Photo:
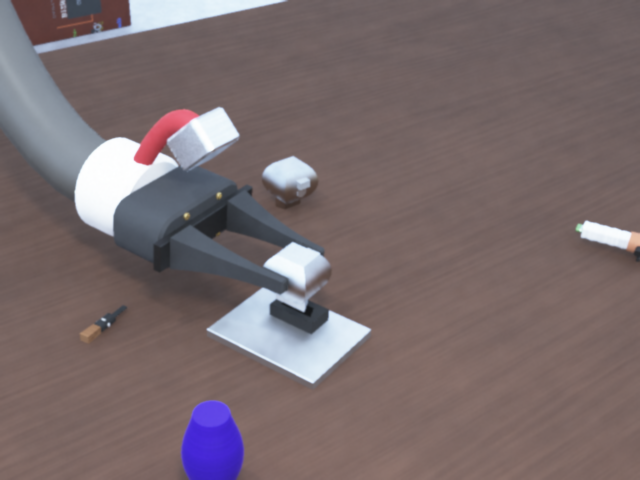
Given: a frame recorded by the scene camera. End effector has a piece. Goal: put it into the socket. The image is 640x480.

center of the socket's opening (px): (299, 306)
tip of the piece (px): (293, 302)
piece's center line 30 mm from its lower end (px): (296, 265)
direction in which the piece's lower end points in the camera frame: [-0.09, 0.83, 0.55]
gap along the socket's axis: 13.9 mm
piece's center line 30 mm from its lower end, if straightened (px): (294, 264)
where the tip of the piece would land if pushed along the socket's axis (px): (292, 319)
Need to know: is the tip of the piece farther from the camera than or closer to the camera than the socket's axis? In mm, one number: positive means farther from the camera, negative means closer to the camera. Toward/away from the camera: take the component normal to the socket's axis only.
-14.4
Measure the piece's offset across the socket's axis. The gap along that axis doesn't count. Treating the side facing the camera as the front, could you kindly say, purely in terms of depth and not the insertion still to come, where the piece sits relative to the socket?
In front of it
